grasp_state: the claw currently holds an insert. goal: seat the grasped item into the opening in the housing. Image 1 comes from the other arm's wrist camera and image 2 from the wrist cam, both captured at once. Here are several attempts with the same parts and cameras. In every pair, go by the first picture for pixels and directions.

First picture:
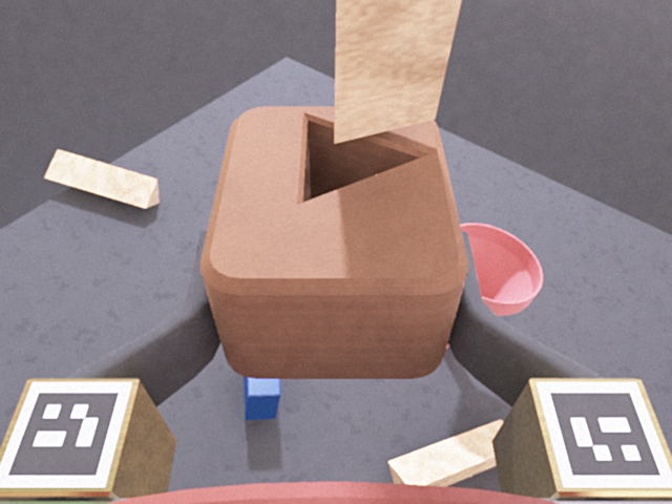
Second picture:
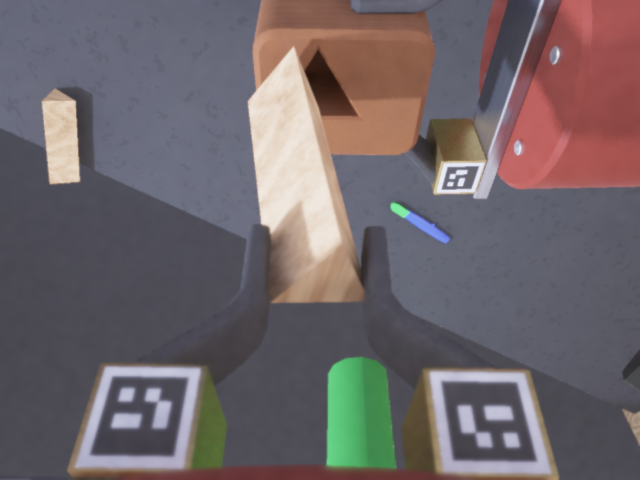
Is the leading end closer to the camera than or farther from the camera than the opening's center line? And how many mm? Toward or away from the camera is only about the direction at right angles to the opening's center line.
9 mm farther

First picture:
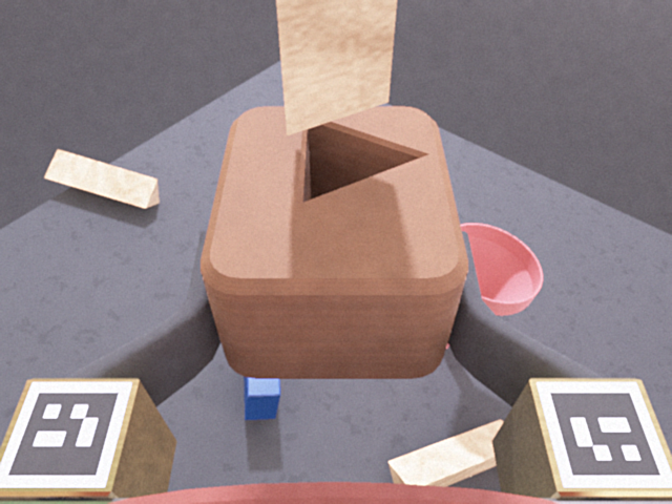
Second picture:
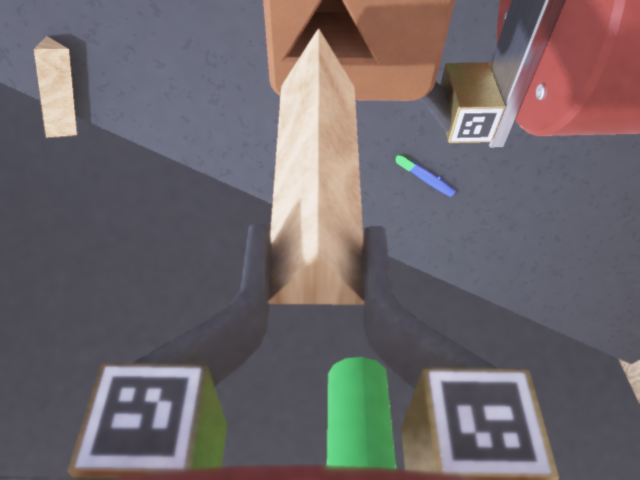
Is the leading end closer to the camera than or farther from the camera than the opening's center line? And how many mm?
4 mm farther

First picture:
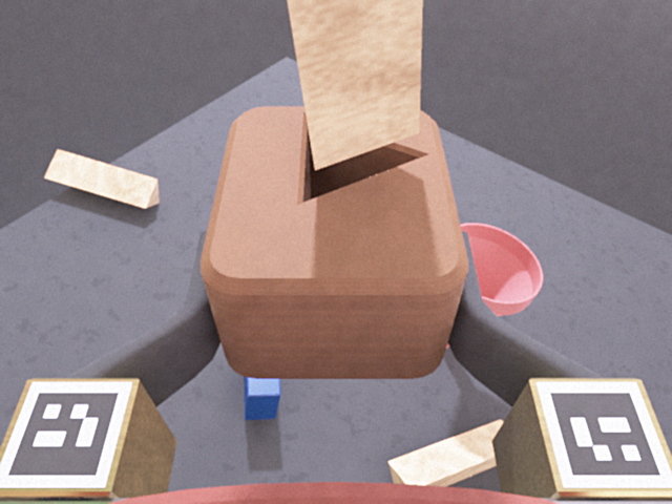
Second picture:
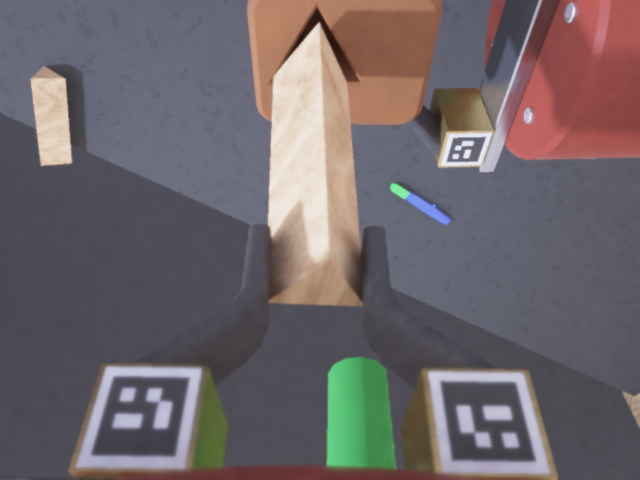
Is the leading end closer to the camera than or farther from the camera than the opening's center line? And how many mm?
1 mm farther

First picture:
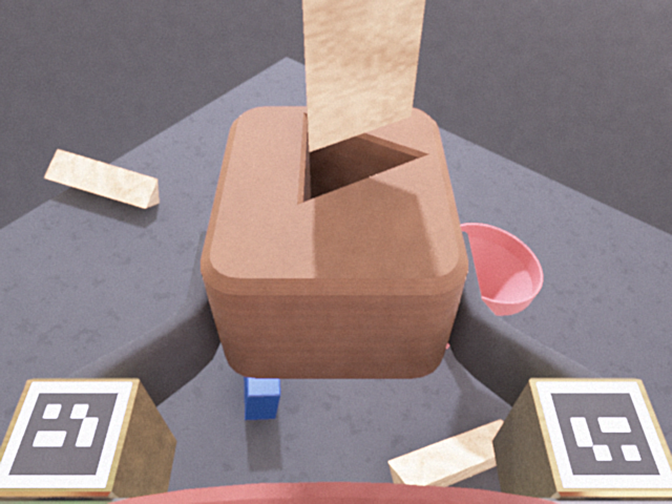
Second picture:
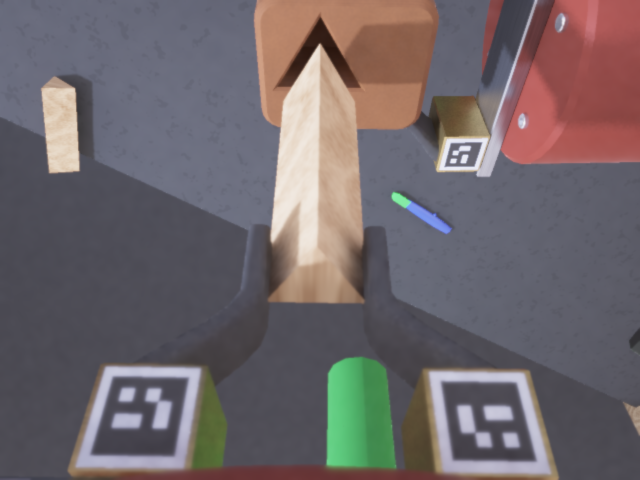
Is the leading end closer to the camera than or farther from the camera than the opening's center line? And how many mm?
0 mm
